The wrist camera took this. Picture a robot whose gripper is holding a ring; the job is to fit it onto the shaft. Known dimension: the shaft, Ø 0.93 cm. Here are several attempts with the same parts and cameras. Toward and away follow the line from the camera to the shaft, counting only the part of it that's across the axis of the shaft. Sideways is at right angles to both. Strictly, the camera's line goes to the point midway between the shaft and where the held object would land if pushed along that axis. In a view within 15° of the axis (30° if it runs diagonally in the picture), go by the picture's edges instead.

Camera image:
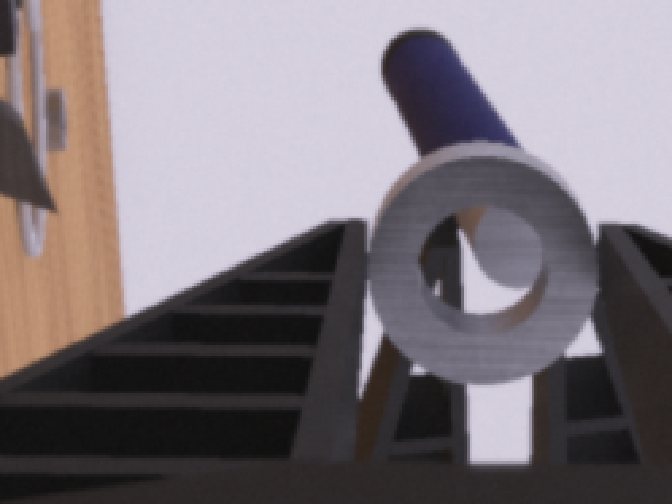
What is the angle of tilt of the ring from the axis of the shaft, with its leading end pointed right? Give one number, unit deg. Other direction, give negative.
5
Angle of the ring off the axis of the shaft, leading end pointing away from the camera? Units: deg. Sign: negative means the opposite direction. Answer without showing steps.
7
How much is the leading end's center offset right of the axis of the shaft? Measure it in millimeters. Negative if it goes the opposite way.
-3.7

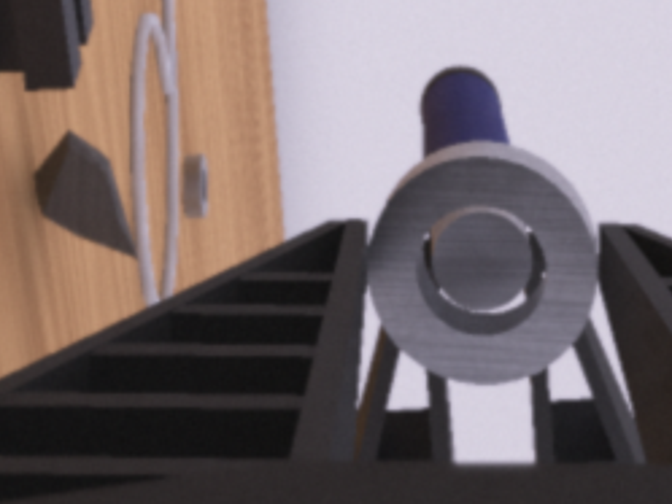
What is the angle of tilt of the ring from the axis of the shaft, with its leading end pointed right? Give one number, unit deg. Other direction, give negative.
6
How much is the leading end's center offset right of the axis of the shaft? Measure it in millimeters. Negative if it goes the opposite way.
0.4

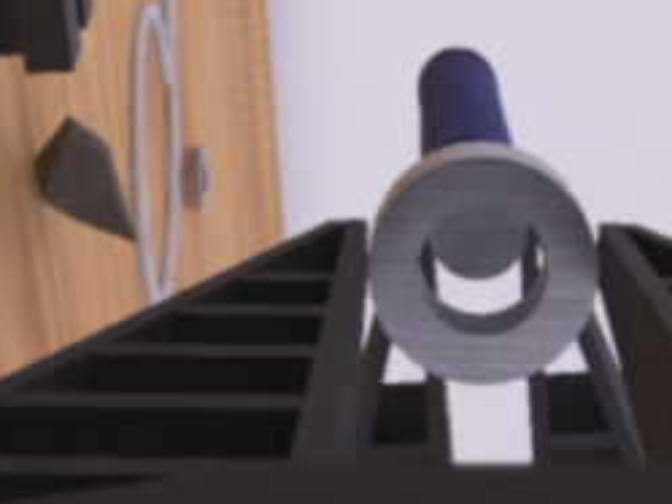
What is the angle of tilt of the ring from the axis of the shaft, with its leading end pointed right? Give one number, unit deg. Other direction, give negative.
0
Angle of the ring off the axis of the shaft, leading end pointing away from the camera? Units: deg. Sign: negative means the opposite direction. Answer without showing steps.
0
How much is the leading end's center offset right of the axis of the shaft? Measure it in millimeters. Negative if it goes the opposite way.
0.0

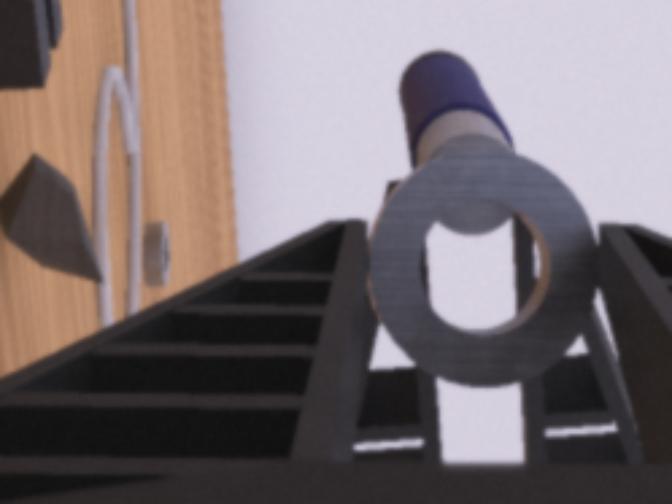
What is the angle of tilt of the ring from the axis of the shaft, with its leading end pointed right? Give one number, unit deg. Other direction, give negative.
-3
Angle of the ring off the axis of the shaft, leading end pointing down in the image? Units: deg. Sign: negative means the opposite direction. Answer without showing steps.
10
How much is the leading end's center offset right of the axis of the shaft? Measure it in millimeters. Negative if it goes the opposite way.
0.2

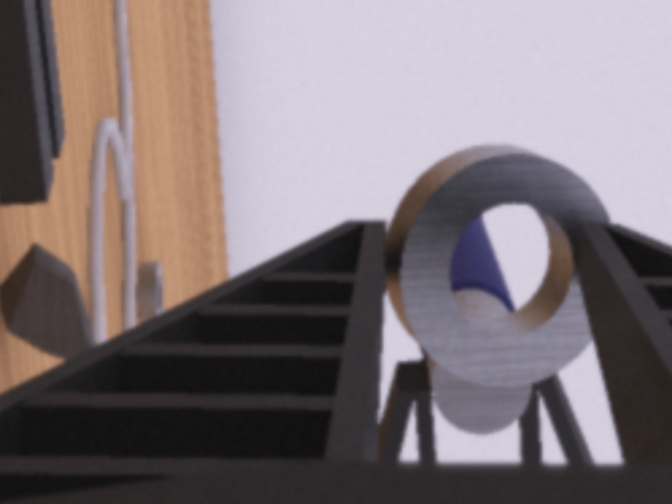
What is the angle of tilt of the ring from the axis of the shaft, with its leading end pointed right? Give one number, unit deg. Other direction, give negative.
-14
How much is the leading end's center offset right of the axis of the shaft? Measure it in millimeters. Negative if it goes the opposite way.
3.9

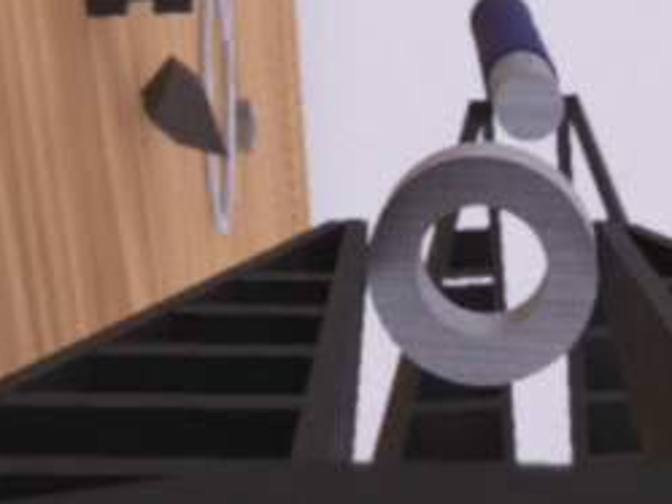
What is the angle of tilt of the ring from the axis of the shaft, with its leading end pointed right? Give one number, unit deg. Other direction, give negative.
5
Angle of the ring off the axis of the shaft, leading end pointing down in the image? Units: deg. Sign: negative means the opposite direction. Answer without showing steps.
1
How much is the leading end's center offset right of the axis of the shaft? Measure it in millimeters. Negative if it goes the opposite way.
-8.9

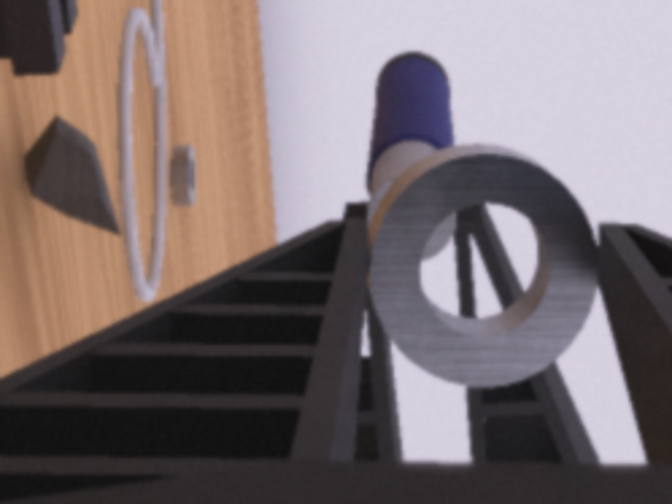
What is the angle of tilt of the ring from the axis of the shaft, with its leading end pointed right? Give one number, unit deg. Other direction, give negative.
-6
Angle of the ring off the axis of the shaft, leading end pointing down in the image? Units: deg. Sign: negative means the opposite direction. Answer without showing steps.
4
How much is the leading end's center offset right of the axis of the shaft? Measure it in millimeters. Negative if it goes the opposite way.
5.7
